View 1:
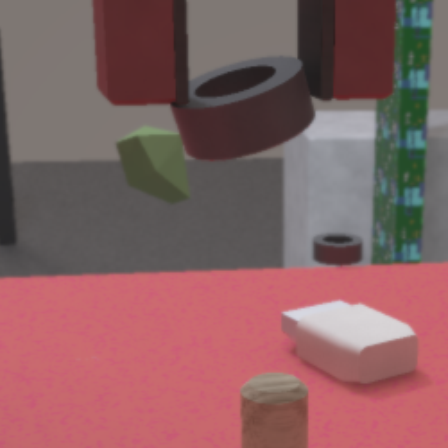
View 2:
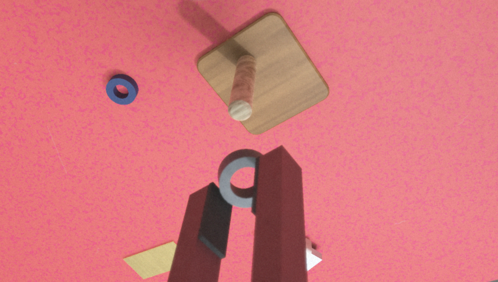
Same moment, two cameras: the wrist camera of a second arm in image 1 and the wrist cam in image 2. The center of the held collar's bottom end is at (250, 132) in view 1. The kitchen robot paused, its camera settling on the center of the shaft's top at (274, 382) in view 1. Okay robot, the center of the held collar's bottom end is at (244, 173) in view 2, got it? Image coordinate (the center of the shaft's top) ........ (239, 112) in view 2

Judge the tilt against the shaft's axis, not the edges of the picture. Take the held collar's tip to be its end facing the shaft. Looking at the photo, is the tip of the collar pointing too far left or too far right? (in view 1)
It's pointing too far right.
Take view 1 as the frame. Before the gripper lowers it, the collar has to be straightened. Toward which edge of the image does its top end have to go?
Right
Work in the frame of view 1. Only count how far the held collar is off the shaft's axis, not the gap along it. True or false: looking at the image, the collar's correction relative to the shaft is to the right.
True
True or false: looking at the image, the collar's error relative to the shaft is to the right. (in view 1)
False
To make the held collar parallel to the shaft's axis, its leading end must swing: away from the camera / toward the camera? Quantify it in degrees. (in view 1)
9.2° toward
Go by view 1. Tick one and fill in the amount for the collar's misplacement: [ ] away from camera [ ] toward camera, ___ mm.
Away from camera, 4.7 mm
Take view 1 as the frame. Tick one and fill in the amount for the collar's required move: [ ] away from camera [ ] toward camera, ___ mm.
Toward camera, 4.7 mm
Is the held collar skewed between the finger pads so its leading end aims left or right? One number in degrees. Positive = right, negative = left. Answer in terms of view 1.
17.5
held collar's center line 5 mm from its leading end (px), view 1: (240, 101)
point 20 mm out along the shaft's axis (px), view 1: (274, 259)
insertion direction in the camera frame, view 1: [-0.02, 0.94, 0.33]
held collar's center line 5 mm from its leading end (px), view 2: (246, 179)
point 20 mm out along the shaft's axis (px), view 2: (235, 138)
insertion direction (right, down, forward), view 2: [0.06, -0.58, 0.81]
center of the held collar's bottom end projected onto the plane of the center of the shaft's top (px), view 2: (250, 118)
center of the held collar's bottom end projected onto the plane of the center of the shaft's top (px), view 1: (252, 371)
